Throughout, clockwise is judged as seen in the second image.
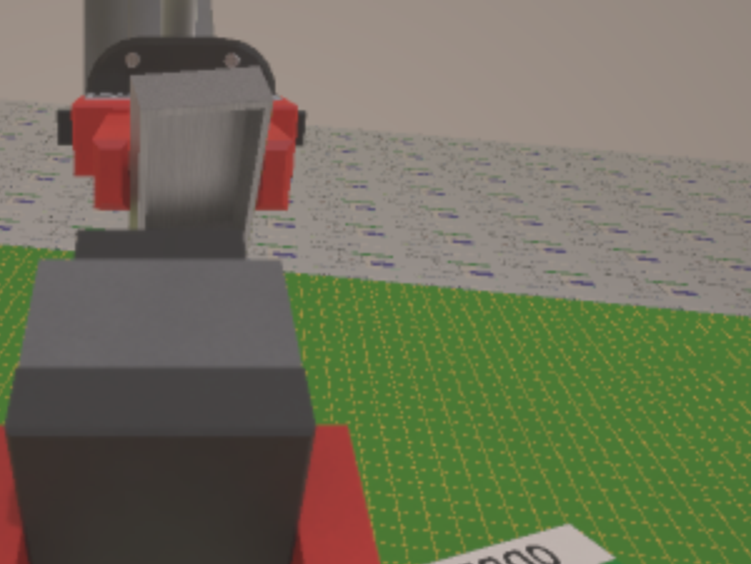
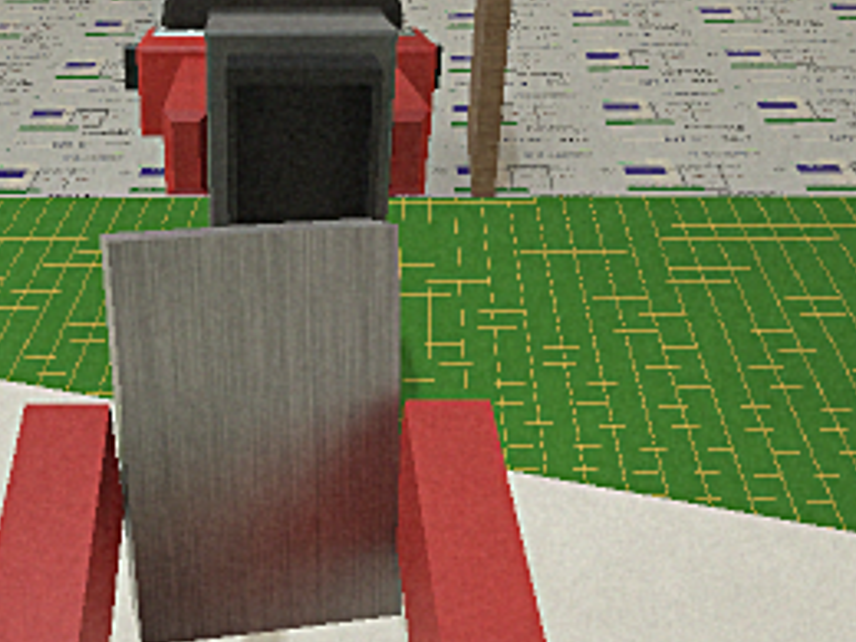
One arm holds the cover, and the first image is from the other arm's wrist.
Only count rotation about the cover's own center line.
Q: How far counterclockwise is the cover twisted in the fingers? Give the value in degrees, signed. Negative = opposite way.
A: 2
